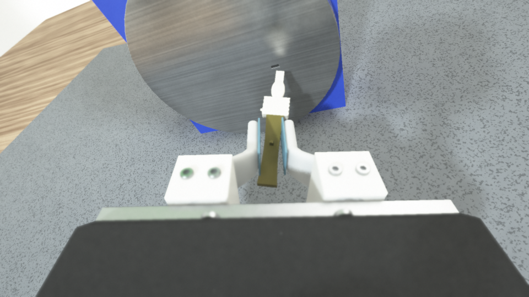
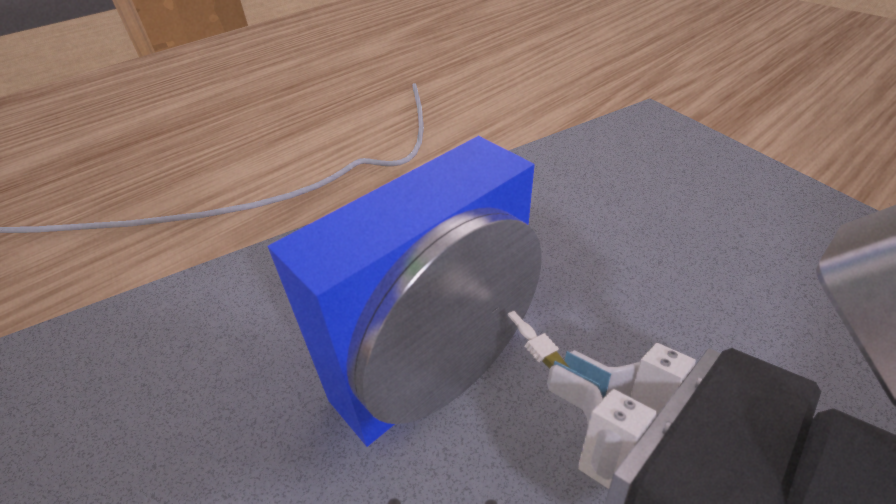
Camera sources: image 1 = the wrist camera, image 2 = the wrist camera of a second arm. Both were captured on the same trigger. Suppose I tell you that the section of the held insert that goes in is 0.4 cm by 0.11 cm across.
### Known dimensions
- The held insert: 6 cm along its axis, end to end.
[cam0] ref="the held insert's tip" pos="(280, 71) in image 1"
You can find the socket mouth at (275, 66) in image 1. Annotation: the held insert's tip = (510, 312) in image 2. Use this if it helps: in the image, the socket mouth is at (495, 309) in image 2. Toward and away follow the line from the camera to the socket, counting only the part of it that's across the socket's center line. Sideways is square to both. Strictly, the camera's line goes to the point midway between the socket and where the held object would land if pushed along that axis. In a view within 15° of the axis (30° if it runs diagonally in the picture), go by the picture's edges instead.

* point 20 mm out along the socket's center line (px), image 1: (274, 91)
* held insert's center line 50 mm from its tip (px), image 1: (269, 162)
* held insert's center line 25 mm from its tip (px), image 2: (545, 352)
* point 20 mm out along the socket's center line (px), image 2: (526, 333)
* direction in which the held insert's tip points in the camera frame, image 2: [-0.58, -0.66, 0.48]
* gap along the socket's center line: 7 mm
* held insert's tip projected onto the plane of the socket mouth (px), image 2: (499, 304)
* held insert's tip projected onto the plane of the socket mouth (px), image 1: (280, 63)

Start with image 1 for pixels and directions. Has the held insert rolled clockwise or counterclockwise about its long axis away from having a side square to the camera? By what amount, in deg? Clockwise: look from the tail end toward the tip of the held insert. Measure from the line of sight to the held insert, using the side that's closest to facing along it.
Hard to tell from this view: somewhere between 14° clockwise and 21° counterclockwise. I'd look again from closer, or from another side.

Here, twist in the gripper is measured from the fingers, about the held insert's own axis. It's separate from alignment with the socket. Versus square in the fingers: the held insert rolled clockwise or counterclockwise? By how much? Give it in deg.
Can't tell exactly from this view: somewhere between 3° clockwise and 32° counterclockwise. A closer look or another angle would help.

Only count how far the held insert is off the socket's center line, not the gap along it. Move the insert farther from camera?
Yes

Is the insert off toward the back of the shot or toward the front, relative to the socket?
Toward the front

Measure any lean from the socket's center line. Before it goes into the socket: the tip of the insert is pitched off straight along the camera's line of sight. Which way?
Toward the lens

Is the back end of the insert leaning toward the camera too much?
No

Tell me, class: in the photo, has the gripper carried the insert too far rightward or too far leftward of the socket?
It has carried it too far rightward.

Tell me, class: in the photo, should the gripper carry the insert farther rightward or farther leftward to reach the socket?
It should carry it farther leftward.

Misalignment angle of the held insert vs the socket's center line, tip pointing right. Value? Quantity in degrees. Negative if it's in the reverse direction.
4

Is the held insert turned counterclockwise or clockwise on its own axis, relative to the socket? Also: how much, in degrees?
Can't tell exactly from this view: probably between 43° clockwise and 9° clockwise. A closer look or another angle would help.
